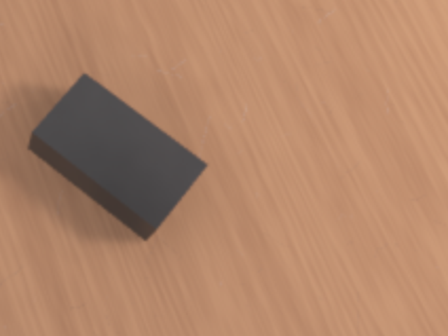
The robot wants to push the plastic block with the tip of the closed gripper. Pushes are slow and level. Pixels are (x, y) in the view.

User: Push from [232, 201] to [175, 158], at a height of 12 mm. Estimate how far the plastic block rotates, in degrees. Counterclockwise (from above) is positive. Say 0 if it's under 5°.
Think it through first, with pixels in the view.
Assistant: In the view, it goes mostly left.
The center of mass is at [114, 156].
The push's line passes above the center of mass.
Pushing left, above the center of mass, turns it counterclockwise.
Answer: 12
